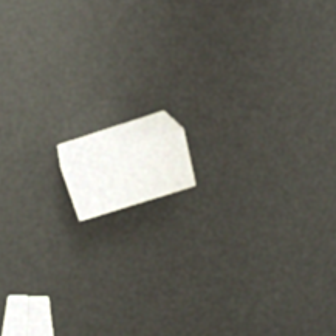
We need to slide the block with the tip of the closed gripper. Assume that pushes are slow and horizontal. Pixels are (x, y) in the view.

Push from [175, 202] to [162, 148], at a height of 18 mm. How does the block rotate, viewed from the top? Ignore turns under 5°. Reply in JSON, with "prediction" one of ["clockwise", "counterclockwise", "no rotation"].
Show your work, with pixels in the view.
In the view, it goes mostly up.
The center of mass is at [122, 164].
The push's line passes right of the center of mass.
Pushing up, right of the center of mass, turns it counterclockwise.
Answer: {"prediction": "counterclockwise"}
